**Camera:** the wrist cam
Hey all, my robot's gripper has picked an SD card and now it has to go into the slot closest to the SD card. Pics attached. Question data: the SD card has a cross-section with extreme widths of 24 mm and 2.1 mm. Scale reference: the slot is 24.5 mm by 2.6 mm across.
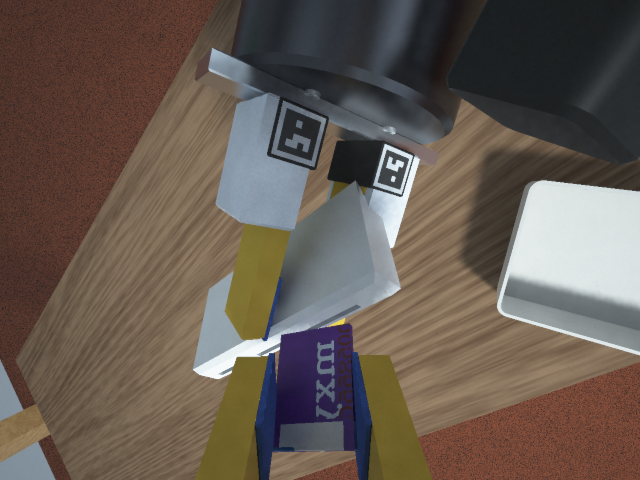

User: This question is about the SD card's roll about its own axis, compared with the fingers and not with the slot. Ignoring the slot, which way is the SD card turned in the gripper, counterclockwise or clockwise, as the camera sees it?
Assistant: It's turned counterclockwise in the gripper.
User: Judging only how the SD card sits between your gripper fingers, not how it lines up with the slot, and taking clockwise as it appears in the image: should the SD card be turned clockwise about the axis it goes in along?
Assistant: Yes
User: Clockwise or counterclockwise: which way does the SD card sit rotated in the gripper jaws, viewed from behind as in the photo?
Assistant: Counterclockwise
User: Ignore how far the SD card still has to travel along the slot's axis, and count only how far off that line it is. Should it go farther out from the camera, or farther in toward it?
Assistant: Farther out from the camera, 5.7 mm.
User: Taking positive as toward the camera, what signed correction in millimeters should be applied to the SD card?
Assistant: -5.7 mm
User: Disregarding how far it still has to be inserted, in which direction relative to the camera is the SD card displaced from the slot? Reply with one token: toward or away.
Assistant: toward
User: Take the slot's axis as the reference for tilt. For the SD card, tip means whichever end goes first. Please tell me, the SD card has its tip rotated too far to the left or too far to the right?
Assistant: Too far to the right.
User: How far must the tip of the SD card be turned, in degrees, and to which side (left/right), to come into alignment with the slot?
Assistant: 5 degrees, left
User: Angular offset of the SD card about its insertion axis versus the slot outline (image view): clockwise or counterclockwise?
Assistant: clockwise
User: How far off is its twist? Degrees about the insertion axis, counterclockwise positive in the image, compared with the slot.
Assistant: -17
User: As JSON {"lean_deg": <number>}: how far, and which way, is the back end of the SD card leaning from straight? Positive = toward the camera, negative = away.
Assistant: {"lean_deg": -4}
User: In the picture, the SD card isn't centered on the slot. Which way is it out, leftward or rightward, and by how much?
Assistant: Leftward, 5.3 mm
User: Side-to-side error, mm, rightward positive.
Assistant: -5.3 mm
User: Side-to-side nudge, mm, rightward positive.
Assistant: 5.3 mm
